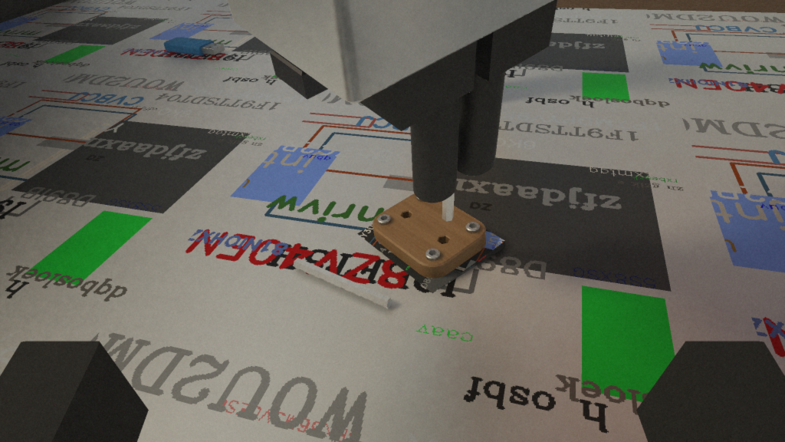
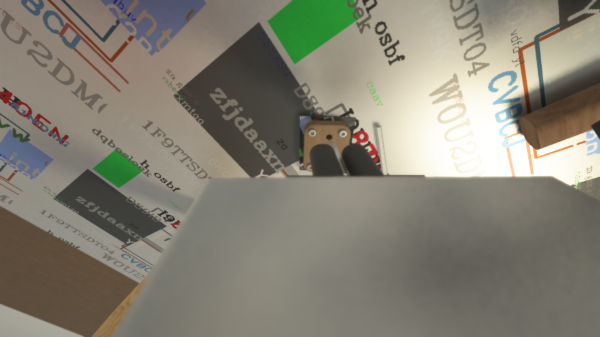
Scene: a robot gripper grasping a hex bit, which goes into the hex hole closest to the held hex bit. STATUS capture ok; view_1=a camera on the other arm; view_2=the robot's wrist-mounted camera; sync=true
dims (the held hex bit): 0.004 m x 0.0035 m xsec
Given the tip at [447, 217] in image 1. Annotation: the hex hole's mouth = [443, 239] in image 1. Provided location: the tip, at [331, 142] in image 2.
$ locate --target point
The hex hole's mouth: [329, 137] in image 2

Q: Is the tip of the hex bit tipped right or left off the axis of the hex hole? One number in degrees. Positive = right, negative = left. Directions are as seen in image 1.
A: -3
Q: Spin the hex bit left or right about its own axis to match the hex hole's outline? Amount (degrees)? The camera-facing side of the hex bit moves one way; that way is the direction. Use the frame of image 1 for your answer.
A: Unclear from this view: probably between 6° left and 26° right. A closer look or another angle would help.
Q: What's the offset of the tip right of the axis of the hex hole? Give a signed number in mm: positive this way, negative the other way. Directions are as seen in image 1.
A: 2
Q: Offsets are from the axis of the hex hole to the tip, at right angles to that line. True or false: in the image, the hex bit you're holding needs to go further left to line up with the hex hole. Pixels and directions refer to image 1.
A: True
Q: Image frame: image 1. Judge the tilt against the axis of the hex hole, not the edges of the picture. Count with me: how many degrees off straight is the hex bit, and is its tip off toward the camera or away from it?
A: 8 degrees, away from the camera.
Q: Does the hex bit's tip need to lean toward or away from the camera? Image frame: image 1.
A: It needs to lean toward the camera.
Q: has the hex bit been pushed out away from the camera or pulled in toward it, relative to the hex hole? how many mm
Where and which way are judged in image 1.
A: pulled in toward the camera, 2 mm
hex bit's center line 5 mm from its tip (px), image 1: [448, 207]
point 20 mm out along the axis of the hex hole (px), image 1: [440, 195]
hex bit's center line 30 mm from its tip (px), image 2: [340, 165]
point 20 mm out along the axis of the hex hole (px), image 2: [331, 153]
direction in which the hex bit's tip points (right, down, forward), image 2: [-0.03, -0.48, 0.88]
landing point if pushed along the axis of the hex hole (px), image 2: [329, 133]
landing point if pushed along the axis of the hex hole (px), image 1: [449, 243]
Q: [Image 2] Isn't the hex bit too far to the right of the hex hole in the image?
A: Yes
